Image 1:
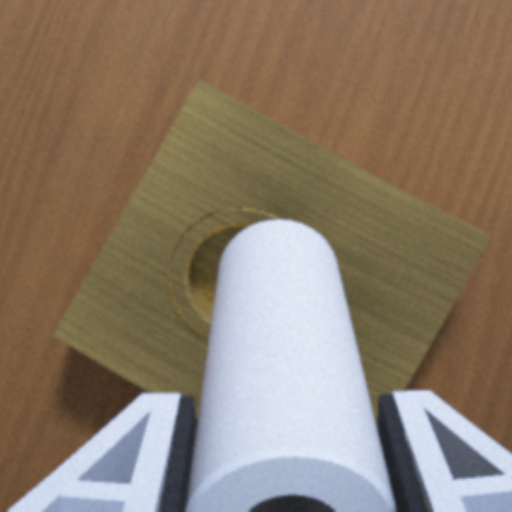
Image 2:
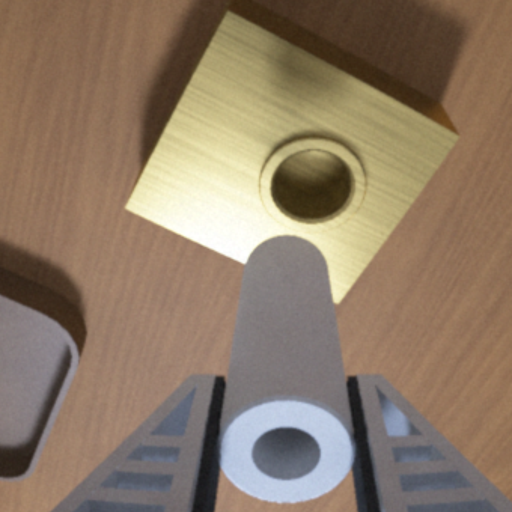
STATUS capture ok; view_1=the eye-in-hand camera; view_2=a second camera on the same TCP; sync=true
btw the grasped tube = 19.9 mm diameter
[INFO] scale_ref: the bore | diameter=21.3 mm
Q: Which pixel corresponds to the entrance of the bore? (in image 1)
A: [239, 277]
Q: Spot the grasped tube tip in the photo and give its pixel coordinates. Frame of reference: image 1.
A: [278, 275]
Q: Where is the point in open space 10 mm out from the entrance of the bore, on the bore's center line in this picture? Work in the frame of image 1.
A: [237, 285]
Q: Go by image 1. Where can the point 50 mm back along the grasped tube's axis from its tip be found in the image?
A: [286, 435]
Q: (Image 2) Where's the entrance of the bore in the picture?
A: [312, 187]
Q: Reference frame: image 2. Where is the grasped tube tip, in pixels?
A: [286, 274]
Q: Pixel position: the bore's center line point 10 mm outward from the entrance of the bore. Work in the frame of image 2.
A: [314, 206]
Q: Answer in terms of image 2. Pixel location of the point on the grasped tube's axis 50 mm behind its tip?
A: [286, 388]
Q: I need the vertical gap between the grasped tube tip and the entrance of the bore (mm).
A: 32.5 mm
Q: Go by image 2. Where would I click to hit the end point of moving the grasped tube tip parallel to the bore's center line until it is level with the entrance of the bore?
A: [284, 204]
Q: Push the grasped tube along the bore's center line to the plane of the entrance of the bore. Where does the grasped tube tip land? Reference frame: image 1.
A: [277, 253]
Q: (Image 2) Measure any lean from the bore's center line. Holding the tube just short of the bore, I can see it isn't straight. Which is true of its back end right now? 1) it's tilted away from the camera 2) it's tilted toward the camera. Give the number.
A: 2
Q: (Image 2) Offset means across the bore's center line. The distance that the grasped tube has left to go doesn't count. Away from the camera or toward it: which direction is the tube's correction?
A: Toward the camera.
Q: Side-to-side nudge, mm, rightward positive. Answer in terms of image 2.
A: 7.9 mm
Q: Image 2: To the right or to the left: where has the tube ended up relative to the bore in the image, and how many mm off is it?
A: To the left, 7.9 mm
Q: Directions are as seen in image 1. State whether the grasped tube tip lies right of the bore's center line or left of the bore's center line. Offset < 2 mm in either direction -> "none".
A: right
